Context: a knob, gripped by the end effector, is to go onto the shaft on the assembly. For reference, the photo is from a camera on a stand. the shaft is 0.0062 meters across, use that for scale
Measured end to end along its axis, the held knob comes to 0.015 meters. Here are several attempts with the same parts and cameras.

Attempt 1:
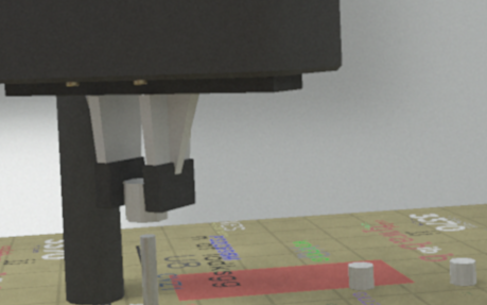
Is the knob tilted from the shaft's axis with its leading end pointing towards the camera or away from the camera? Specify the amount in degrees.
0°
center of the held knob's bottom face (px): (146, 219)

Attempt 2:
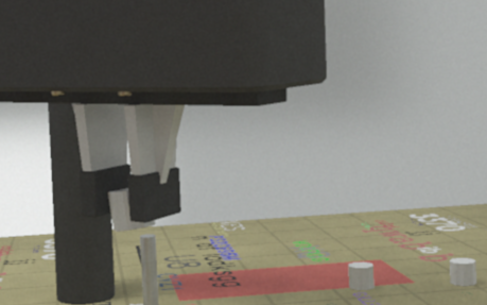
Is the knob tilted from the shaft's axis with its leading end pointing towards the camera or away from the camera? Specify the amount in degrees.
towards, 5°
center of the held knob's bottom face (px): (134, 227)

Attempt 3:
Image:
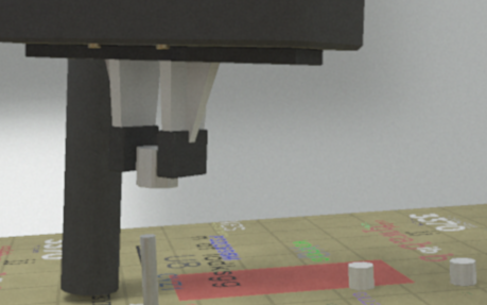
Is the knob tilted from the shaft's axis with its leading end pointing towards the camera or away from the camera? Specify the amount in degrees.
0°
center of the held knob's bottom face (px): (156, 186)
